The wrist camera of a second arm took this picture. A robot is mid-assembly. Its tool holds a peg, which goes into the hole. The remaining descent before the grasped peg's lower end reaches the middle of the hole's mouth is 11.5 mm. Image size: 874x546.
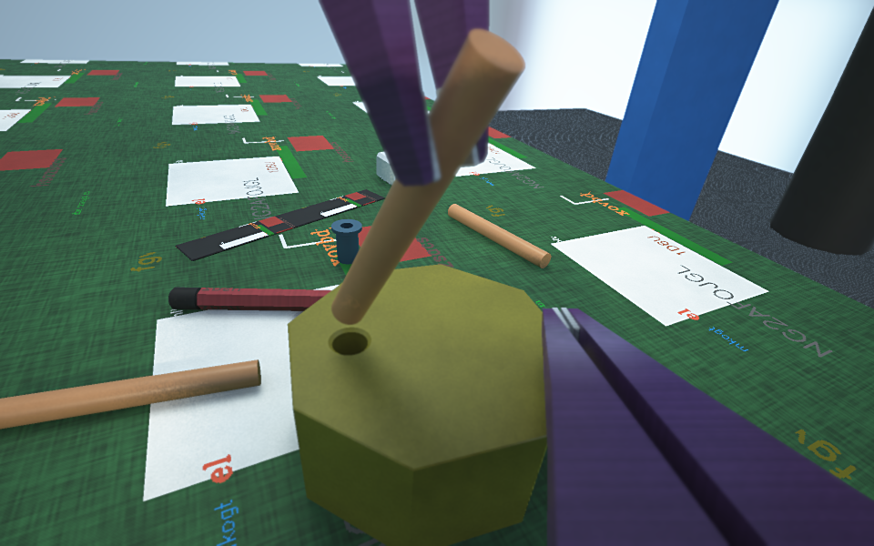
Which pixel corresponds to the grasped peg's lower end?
(348, 309)

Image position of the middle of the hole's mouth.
(350, 340)

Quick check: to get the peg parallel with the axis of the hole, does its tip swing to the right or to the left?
Right

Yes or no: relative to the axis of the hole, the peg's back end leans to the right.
Yes

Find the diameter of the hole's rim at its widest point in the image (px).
36 px

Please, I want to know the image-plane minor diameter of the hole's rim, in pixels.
23 px

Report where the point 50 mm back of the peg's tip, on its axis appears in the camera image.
(416, 191)

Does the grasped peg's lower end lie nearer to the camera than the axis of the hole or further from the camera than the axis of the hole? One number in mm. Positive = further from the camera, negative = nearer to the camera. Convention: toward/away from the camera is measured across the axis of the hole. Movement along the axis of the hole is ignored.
0

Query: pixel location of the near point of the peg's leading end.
(346, 324)

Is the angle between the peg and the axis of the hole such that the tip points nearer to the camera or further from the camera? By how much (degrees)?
Further, 25 degrees

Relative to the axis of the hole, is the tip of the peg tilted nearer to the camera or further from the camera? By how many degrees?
Further, 25 degrees

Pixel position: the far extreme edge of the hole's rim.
(349, 329)

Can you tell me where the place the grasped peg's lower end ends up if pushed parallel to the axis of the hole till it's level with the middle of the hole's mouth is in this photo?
(349, 340)

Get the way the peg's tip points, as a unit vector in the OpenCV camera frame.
[-0.42, 0.53, 0.74]
